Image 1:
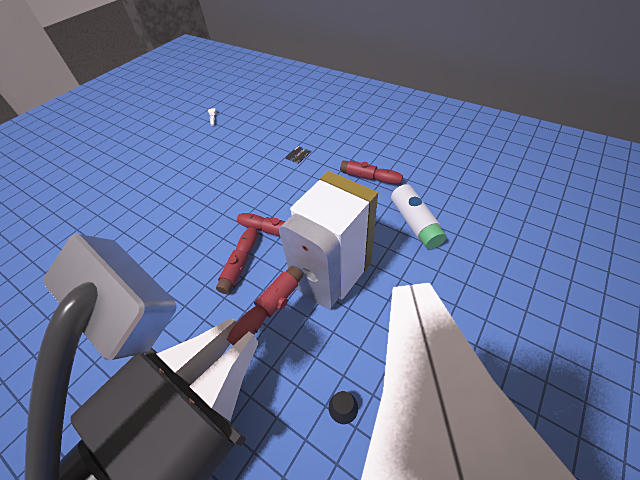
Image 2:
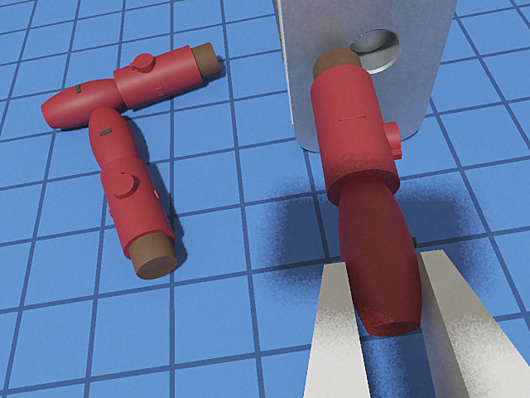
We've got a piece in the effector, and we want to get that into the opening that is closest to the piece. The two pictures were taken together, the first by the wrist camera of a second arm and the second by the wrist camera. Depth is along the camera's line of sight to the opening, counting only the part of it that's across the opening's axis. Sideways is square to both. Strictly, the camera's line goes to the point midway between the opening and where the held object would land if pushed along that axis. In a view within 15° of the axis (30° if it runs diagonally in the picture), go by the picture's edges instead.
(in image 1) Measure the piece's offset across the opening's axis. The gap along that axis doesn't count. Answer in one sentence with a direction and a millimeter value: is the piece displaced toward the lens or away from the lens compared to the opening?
It is displaced 6.2 mm away from the lens.
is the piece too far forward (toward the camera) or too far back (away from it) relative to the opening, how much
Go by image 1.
too far back, 6.2 mm
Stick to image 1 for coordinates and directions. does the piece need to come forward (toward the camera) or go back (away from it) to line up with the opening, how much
forward, 6.2 mm
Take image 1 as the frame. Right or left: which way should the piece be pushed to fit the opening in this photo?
It should be pushed to the right.
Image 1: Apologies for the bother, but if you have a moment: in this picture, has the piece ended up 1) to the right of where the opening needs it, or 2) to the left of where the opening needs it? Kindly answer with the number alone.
2
